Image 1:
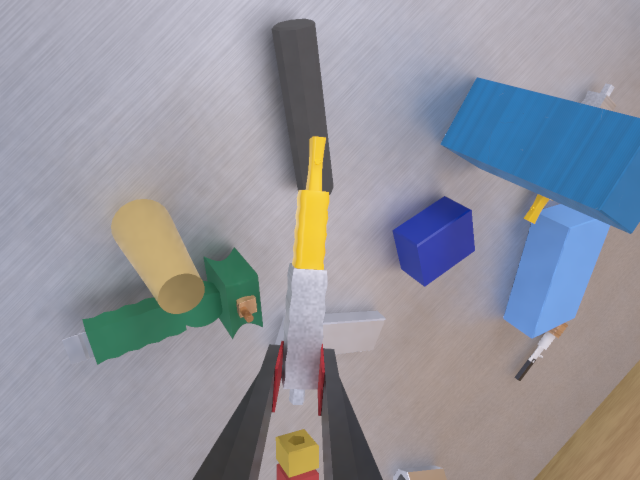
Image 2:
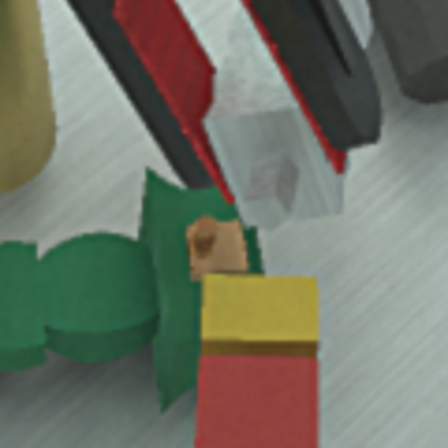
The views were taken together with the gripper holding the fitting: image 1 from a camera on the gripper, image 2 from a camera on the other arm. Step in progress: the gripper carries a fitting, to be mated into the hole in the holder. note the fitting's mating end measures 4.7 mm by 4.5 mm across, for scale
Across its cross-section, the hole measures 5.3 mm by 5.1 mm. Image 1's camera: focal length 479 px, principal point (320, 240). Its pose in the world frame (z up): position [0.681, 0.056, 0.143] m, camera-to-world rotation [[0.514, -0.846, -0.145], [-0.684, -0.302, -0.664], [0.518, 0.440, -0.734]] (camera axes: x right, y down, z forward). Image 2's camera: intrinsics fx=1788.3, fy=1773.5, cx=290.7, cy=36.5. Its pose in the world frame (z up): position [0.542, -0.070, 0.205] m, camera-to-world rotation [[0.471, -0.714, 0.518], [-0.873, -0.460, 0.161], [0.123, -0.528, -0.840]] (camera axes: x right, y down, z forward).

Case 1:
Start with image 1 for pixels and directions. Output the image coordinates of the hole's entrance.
(296, 440)

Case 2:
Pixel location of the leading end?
(296, 402)

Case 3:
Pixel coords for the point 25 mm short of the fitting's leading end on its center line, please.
(303, 320)

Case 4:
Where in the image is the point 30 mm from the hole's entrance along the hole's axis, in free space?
(295, 346)

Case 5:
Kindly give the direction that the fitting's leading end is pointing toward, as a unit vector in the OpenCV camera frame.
[-0.08, 0.99, 0.07]

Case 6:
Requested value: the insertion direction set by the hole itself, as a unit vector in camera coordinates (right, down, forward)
[0.01, 0.99, 0.16]

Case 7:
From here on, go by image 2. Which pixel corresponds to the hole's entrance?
(260, 311)

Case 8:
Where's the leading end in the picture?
(265, 214)

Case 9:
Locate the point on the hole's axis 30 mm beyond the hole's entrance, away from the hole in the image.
(265, 90)

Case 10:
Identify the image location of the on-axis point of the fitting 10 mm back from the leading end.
(278, 147)

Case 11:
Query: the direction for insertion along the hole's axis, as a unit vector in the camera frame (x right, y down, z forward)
[0.00, 0.63, -0.77]

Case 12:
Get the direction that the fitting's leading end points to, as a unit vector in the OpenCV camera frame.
[-0.12, 0.59, -0.80]

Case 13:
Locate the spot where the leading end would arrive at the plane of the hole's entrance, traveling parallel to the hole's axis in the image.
(263, 312)

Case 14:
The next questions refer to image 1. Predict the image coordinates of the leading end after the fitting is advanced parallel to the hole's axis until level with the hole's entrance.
(297, 439)

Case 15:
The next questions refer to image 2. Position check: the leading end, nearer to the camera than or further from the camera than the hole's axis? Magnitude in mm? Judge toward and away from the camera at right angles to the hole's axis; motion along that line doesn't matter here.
0.1 mm further

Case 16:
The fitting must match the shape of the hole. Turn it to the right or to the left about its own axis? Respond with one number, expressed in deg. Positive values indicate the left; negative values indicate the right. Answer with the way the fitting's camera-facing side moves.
-18

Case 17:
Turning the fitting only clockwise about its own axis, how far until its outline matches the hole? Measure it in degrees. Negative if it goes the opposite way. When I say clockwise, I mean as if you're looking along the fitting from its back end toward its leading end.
-18

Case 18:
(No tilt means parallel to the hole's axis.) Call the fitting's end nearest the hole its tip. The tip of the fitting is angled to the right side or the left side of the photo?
It is angled to the left side.

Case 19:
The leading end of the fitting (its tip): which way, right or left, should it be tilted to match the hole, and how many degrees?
Right, 7°

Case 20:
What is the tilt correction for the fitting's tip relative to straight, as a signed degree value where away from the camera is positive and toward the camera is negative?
+3°

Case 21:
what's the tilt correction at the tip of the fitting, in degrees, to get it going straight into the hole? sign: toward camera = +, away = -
-3°

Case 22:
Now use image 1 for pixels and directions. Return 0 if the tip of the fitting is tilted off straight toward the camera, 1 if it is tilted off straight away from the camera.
0
